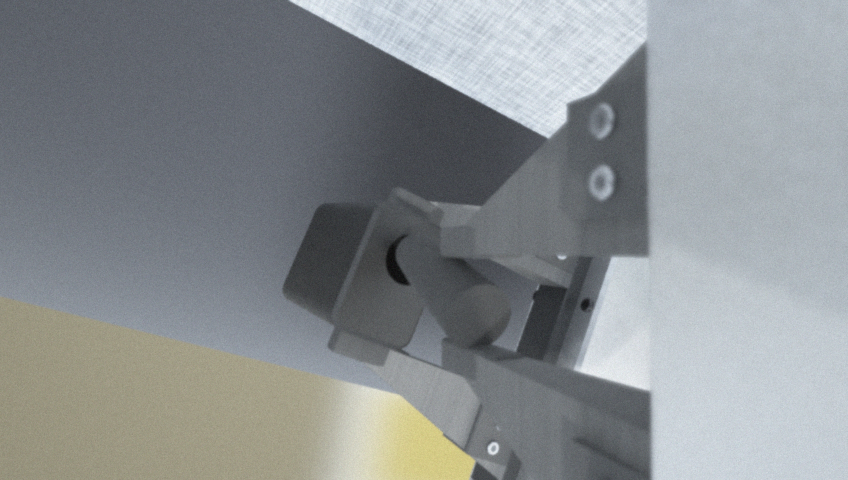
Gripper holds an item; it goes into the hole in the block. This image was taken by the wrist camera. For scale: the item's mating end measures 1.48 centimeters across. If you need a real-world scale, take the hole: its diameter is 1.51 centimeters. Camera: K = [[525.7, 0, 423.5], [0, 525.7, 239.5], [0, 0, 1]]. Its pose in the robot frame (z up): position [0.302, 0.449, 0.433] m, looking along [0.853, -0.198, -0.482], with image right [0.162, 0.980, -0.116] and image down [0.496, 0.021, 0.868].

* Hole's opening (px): (408, 260)
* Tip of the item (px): (415, 252)
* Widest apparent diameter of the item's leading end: 42 px
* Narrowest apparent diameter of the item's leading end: 36 px
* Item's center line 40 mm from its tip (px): (477, 316)
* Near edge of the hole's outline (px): (385, 256)
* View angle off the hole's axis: 28°
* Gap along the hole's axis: 6 mm
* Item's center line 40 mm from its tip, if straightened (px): (503, 266)
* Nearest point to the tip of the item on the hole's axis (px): (418, 261)
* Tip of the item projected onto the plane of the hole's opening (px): (406, 251)

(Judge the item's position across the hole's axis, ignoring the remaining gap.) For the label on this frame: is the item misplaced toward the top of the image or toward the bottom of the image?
Top

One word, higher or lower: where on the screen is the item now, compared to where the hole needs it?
higher

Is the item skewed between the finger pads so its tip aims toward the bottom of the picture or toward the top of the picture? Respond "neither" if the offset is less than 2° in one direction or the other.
Up

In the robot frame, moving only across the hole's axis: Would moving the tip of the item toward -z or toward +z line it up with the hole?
+z

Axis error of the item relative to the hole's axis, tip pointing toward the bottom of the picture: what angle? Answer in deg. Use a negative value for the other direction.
-17

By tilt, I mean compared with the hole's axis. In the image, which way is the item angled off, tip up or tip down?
Tip up

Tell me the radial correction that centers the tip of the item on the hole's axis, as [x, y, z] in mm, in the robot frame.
[1.8, 0.6, 2.0]

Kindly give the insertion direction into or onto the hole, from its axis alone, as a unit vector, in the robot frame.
[0.64, -0.65, -0.41]

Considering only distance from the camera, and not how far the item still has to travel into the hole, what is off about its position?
It is too close to the camera

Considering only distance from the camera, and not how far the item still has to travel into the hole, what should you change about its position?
Move it farther from the camera

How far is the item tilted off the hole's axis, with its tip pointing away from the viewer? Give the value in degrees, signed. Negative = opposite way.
5

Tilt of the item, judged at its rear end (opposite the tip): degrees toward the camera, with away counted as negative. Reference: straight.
5°

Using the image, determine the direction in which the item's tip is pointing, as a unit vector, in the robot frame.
[0.54, -0.52, -0.66]
